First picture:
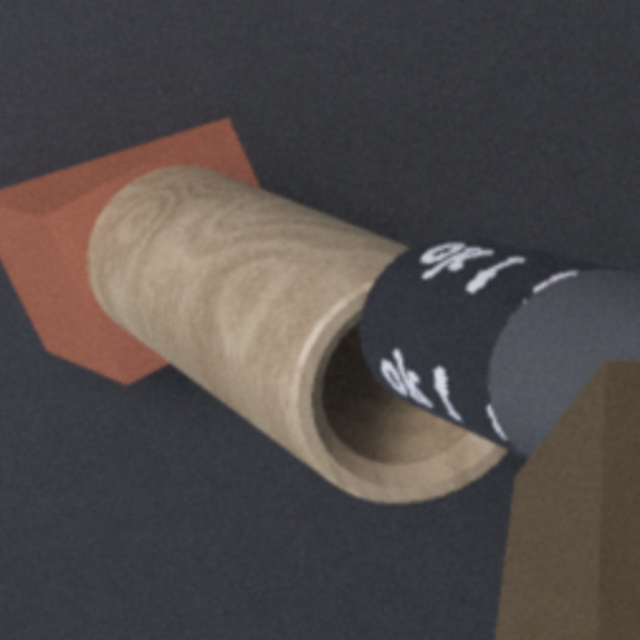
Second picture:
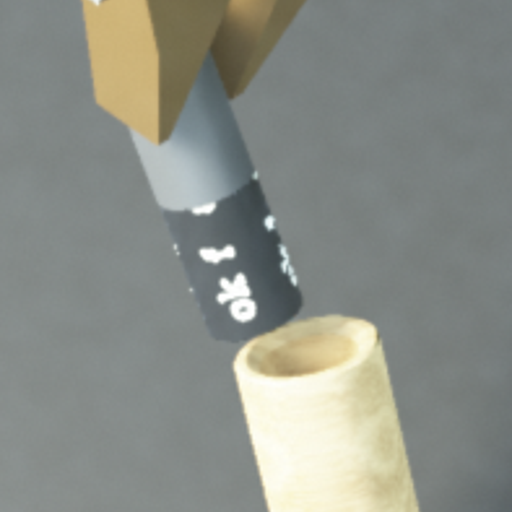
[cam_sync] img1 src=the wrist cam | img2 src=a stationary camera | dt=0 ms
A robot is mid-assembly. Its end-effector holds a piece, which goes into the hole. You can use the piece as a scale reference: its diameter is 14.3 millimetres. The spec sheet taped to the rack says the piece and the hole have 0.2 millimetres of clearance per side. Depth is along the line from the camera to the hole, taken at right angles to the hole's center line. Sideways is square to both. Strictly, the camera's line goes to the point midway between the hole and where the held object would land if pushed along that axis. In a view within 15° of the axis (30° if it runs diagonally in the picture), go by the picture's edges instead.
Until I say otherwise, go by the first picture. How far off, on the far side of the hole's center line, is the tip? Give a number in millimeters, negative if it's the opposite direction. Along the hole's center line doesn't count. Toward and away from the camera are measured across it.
-3.8
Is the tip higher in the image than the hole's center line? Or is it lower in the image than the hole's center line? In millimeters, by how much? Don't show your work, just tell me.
5.8 mm higher
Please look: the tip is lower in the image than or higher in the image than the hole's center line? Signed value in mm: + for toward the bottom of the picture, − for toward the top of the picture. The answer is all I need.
-5.8
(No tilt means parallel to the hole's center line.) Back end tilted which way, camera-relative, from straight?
Toward the camera.
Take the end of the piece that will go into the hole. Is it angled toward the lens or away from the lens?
Away from the lens
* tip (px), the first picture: (449, 322)
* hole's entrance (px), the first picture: (417, 388)
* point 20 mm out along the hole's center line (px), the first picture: (556, 466)
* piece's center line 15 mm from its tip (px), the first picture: (545, 355)
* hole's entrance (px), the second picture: (306, 348)
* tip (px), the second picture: (256, 317)
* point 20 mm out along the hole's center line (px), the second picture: (277, 223)
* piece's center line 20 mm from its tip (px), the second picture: (210, 197)
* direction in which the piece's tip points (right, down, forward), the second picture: [0.24, 0.86, 0.46]
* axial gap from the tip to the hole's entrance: 4.9 mm
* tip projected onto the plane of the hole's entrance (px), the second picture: (263, 347)
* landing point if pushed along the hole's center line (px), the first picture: (418, 308)
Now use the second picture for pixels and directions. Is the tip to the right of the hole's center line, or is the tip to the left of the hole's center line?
left
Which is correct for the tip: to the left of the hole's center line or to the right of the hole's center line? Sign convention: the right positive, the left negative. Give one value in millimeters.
-5.9
